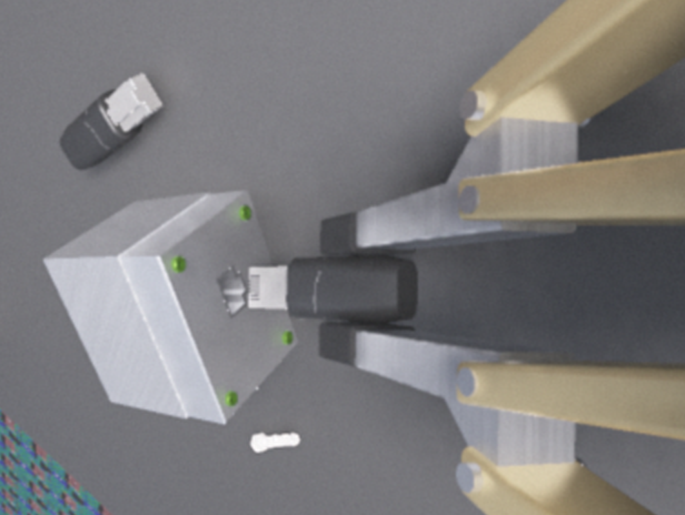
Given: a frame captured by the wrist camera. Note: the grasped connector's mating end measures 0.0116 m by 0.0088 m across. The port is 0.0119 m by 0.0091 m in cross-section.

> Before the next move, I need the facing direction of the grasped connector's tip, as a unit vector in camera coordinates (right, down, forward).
[-0.72, 0.00, 0.70]
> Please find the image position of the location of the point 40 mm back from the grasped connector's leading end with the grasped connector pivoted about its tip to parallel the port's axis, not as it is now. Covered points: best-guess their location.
[382, 289]
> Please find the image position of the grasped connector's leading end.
[255, 287]
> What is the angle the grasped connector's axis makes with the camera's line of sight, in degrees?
52 degrees
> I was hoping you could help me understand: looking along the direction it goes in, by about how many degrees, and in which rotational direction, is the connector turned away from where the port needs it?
31° clockwise
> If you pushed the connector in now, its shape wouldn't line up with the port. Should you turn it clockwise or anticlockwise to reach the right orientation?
Turn it anticlockwise.
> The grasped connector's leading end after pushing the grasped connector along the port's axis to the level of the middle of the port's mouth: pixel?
[231, 287]
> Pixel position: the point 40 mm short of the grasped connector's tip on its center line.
[382, 289]
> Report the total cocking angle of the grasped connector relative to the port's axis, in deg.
0 degrees
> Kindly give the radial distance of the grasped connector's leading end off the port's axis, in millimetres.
1.6 mm
